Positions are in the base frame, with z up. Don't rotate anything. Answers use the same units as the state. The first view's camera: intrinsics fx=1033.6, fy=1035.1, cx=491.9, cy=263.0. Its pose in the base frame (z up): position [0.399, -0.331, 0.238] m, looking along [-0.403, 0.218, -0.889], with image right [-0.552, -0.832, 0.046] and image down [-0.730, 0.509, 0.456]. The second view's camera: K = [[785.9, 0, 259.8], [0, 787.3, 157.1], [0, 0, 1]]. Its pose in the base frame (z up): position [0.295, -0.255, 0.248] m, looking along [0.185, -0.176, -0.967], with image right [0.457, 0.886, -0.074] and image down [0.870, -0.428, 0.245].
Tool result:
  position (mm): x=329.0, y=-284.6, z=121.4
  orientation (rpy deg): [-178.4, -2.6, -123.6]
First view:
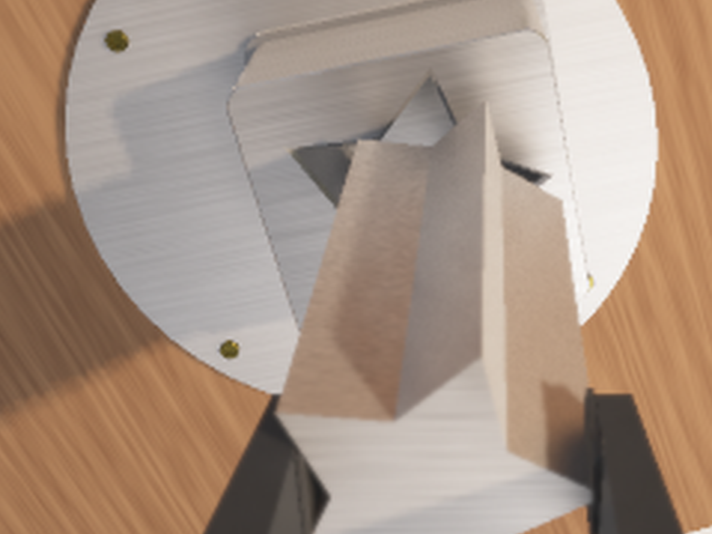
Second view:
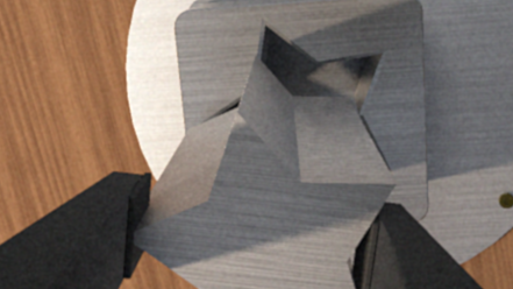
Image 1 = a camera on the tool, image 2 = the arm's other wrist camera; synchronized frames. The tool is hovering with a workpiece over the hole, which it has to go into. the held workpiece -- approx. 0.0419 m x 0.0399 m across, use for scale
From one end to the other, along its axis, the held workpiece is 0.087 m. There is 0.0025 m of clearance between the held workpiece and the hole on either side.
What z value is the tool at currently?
121.4
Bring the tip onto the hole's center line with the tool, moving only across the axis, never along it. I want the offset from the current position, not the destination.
x=0.5, y=8.3, z=0.0
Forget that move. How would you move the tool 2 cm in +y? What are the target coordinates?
x=329.0, y=-264.6, z=121.4
